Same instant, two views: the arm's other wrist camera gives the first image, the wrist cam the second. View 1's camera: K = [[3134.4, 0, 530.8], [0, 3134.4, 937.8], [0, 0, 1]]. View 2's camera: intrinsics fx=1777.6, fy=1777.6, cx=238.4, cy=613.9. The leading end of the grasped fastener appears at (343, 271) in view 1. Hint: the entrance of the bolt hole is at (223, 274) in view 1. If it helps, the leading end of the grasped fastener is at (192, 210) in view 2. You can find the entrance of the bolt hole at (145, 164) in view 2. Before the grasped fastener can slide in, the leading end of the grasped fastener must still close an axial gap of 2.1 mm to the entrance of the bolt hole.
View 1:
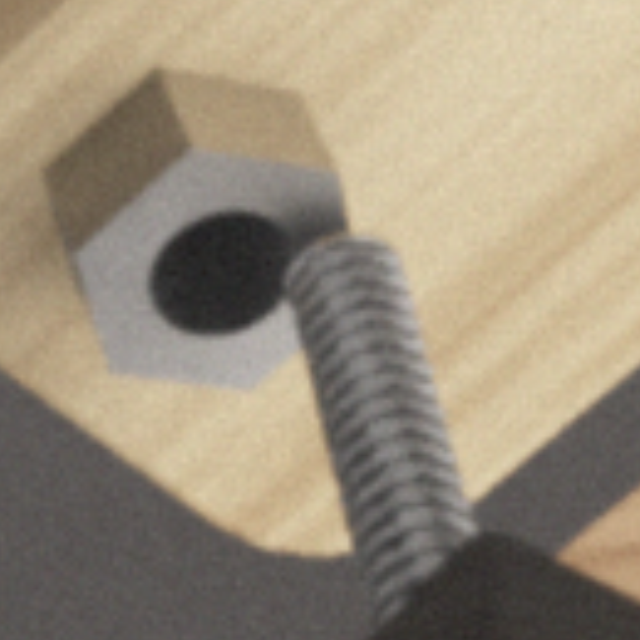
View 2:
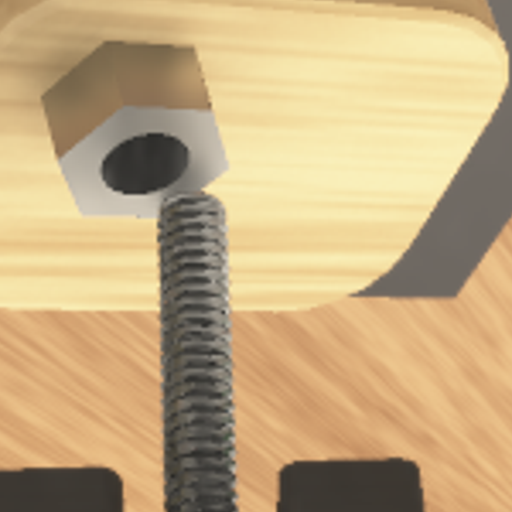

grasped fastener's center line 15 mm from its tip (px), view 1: (407, 514)
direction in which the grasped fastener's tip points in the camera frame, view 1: [-0.23, -0.85, 0.48]
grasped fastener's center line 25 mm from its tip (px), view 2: (199, 471)
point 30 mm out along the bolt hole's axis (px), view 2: (230, 474)
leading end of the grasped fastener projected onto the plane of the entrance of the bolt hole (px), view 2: (186, 190)
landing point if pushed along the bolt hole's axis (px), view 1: (330, 245)

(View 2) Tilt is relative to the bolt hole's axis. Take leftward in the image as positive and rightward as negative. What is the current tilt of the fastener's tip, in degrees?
-12°

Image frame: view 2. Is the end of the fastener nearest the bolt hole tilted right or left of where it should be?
right

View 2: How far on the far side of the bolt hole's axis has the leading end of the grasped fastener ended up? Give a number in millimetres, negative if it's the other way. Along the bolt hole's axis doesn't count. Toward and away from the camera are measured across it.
5

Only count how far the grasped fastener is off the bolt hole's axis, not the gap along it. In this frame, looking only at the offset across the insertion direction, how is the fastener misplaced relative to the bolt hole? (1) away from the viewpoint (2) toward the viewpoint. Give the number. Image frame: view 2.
1

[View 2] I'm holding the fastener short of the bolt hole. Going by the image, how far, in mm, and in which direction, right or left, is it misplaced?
3 mm, right

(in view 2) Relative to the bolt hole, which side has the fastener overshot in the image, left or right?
Right
